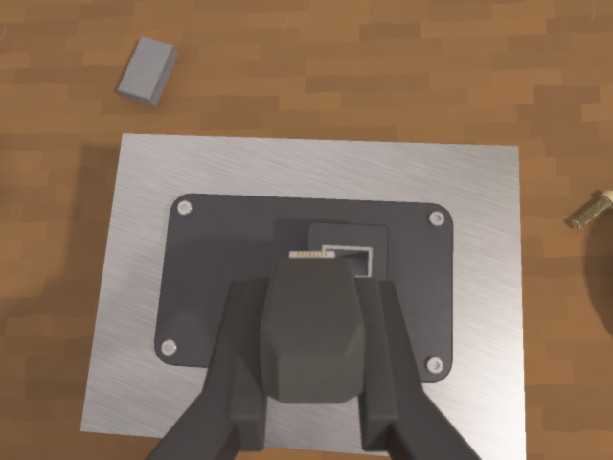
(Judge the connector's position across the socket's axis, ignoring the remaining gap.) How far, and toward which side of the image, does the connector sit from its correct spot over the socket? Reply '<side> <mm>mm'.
left 9.1mm
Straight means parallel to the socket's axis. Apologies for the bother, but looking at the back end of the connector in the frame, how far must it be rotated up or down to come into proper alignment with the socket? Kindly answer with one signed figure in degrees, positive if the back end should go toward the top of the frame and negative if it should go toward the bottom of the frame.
+29°
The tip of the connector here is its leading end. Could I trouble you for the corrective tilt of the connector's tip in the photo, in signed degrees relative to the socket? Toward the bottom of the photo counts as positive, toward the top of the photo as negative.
+29°
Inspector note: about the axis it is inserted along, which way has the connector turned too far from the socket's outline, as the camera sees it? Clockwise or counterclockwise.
counterclockwise
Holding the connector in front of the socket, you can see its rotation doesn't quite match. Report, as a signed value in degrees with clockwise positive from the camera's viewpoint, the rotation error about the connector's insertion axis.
-3 degrees
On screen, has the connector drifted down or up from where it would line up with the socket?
Down
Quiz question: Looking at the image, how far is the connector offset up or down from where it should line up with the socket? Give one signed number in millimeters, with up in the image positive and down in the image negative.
-1.5 mm
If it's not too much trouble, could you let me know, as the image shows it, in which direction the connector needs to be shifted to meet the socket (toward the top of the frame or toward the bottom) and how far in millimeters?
Toward the top of the frame, 1.5 mm
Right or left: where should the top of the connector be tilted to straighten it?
left
